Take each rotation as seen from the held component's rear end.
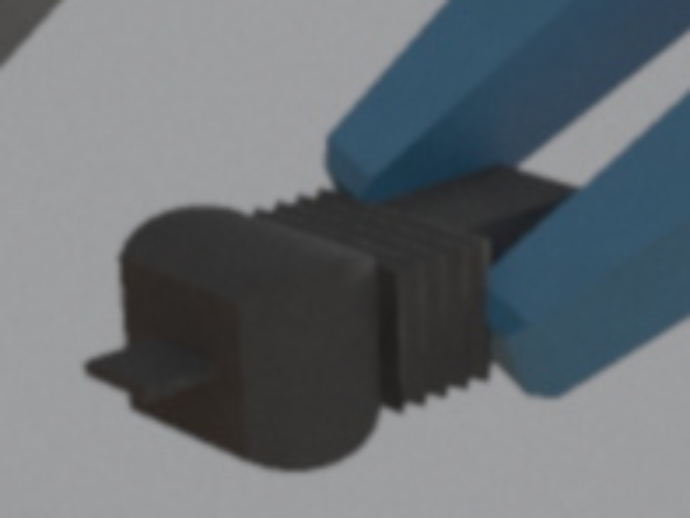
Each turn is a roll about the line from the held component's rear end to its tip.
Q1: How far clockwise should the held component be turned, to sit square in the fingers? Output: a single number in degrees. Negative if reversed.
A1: -24
